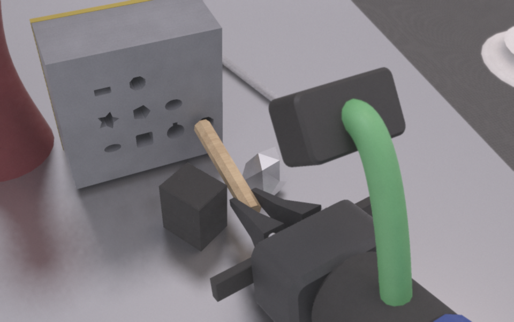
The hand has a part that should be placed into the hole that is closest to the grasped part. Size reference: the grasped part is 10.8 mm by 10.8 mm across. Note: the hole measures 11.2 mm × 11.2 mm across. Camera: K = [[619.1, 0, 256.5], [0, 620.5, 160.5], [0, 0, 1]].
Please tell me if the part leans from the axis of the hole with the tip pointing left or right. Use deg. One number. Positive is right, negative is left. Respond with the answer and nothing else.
-1

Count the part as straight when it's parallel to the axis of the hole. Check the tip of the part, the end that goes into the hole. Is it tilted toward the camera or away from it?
Toward the camera

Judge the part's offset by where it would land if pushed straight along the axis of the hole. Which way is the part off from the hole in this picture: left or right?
left

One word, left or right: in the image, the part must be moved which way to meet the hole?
right

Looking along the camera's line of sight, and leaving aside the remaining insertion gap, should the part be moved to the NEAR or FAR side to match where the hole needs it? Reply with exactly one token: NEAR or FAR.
FAR

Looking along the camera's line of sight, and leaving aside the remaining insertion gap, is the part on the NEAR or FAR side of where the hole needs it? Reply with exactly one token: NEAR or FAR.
NEAR
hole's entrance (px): (205, 124)
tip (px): (201, 126)
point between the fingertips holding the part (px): (242, 195)
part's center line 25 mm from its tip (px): (217, 151)
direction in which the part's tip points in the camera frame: [-0.45, -0.70, 0.56]
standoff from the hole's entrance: 0.0032 m
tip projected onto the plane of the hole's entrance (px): (200, 123)
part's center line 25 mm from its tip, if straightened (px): (215, 150)
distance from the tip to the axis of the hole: 0.0044 m
